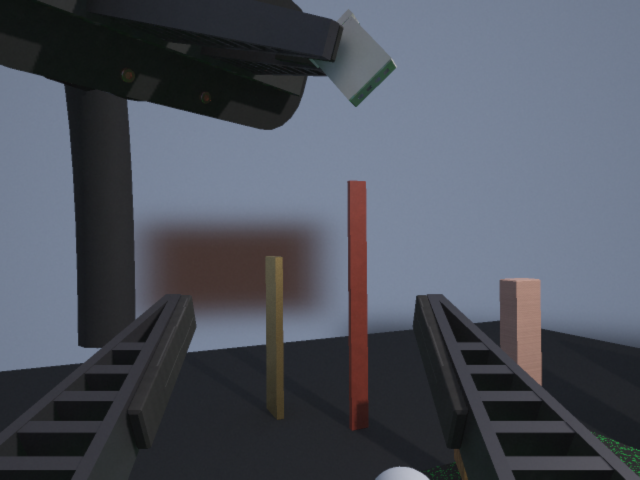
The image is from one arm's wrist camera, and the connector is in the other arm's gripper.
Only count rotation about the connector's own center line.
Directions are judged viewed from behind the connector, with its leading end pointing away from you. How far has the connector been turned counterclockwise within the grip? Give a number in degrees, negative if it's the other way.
+14
